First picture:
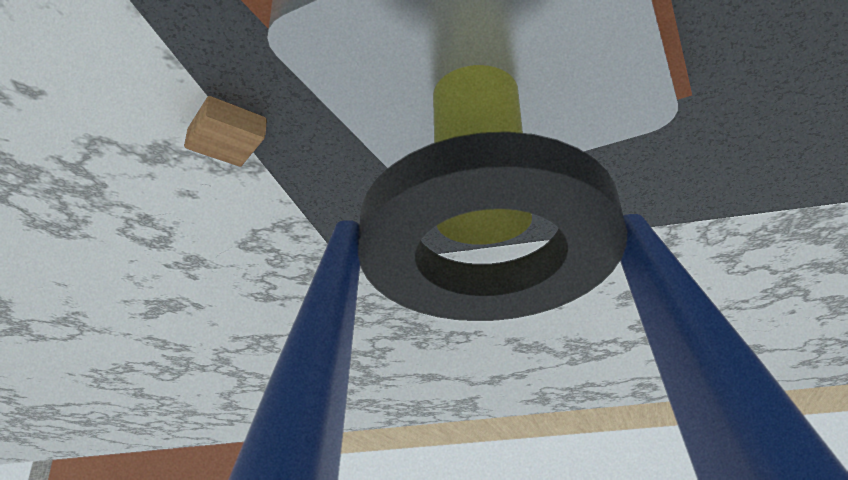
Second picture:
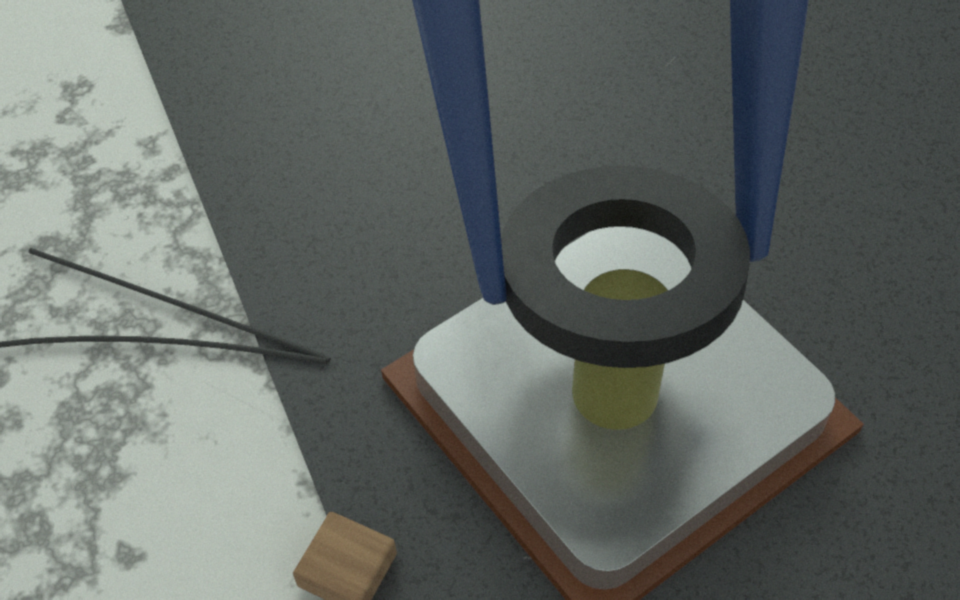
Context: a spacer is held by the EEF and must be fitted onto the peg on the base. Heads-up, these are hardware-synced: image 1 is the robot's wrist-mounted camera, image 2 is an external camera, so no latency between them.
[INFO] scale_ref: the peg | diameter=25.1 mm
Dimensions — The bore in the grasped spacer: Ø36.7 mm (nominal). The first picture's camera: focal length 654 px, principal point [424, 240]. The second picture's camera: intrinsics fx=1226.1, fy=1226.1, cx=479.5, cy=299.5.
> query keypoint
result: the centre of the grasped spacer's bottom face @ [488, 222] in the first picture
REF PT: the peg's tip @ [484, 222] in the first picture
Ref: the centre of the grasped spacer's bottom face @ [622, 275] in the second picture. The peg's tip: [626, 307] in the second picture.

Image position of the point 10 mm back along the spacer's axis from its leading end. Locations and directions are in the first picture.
[490, 255]

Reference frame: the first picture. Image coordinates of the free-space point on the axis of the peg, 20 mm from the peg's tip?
[488, 292]

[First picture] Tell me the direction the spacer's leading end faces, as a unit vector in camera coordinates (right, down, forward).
[-0.01, -0.81, 0.59]

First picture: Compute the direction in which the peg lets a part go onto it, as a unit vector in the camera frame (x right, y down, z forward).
[-0.02, -0.88, 0.47]

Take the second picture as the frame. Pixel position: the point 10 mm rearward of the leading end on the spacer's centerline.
[623, 248]

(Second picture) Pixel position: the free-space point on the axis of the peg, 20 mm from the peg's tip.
[633, 261]

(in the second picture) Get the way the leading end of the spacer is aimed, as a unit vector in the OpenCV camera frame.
[0.04, 0.68, 0.73]

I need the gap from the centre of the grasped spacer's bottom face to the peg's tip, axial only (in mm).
4

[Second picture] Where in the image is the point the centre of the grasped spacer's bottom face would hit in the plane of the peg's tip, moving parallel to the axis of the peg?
[620, 285]

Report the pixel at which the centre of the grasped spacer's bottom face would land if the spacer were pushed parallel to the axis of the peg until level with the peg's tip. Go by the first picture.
[486, 207]

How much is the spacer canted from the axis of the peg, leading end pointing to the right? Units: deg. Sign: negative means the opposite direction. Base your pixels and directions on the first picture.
-1

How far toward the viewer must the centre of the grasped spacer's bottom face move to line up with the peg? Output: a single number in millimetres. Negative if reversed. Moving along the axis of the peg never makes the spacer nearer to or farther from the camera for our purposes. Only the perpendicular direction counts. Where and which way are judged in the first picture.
-7

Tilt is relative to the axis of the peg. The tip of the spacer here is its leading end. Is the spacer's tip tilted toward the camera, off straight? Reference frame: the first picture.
No.

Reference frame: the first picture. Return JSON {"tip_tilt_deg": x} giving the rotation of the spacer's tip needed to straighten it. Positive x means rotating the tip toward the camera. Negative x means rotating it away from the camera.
{"tip_tilt_deg": 8}
